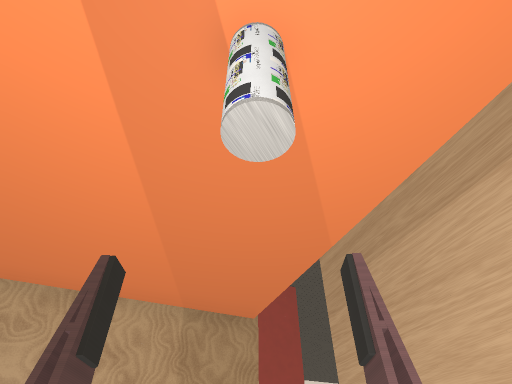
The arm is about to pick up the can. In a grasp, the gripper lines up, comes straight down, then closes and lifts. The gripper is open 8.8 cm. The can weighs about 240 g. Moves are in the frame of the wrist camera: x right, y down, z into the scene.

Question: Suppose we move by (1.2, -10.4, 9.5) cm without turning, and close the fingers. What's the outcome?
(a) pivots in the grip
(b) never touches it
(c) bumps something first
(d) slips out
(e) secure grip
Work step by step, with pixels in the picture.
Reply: Open fingertips: (195, 82) and (322, 81)
Their height above the table: 11.1 cm
Way in: clear.
The fingers overlap it by 2.3 cm from their tips.
They meet a corner or a slope.
That's too steep for friction to hold.
Answer: d
